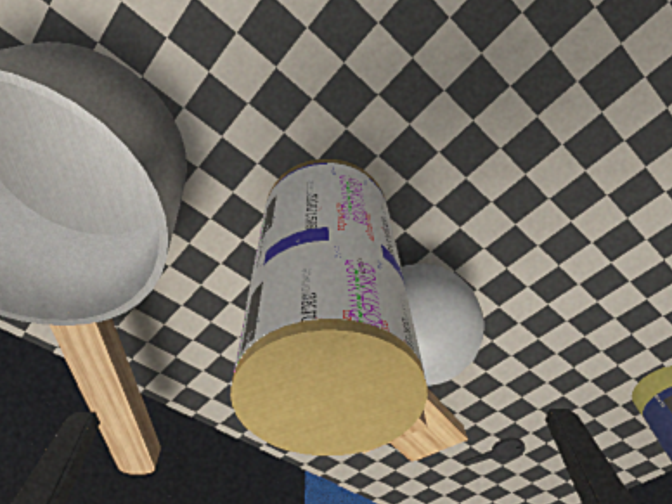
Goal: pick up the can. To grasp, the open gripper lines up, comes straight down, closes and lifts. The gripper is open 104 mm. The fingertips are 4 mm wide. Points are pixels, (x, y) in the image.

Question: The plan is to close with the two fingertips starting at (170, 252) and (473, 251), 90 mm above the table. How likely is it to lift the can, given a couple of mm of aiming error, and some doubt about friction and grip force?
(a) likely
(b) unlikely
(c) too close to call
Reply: b
